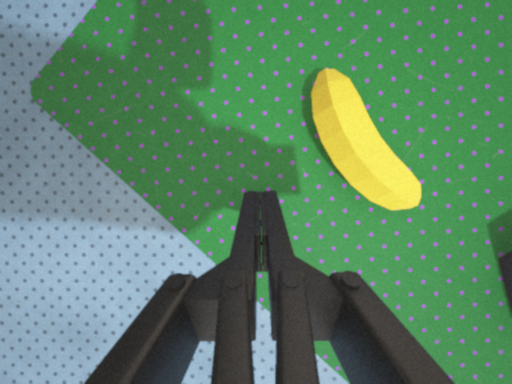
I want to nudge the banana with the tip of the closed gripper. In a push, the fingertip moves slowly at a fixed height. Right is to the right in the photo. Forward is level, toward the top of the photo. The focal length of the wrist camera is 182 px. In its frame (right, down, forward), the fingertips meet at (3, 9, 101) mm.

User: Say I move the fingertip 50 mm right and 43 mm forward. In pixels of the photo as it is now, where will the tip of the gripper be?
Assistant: (353, 129)

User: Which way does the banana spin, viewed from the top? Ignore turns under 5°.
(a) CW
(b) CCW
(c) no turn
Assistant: a

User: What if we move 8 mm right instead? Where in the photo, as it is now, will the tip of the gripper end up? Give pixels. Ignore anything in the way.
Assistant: (275, 207)

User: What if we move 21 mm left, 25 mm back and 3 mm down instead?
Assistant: (224, 249)
